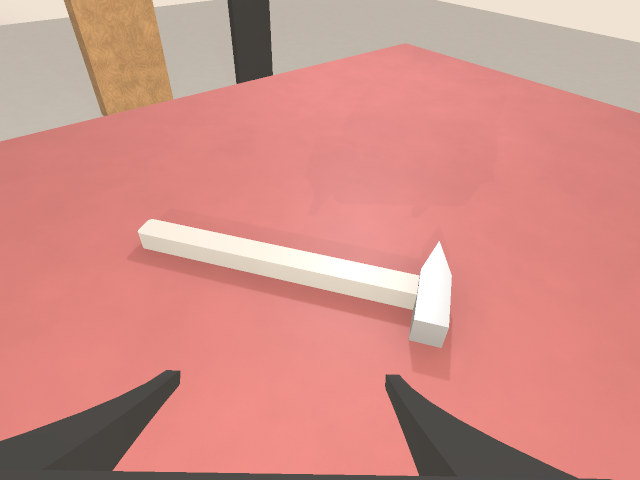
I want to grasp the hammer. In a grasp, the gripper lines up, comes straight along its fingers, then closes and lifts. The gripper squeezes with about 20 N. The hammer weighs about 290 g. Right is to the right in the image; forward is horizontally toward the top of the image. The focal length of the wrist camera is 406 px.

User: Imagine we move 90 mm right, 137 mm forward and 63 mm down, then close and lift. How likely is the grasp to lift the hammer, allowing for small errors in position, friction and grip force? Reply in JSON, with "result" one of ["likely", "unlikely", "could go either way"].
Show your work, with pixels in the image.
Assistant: Open fingertips: [378, 250] and [477, 252]
Their height above the table: 38 mm
Way in: clear.
Between the pads: nothing. They close 18 mm to the side of it.
Answer: {"result": "unlikely"}

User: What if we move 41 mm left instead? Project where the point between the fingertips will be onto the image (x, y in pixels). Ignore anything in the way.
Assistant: [162, 377]

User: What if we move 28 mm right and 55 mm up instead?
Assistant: [386, 264]
